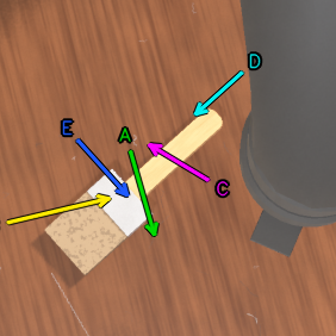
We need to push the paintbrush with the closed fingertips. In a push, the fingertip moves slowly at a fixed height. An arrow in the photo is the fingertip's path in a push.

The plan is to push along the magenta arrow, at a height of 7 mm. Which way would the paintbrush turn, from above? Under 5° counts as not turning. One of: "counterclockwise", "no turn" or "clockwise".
counterclockwise
